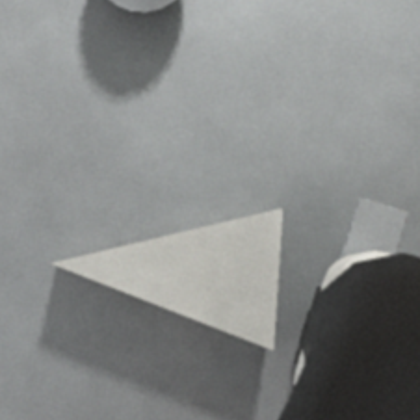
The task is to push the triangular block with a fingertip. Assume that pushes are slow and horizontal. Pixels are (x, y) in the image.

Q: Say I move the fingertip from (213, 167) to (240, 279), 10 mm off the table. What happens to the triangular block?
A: It slides, and turns clockwise by about 40° (seen from above).
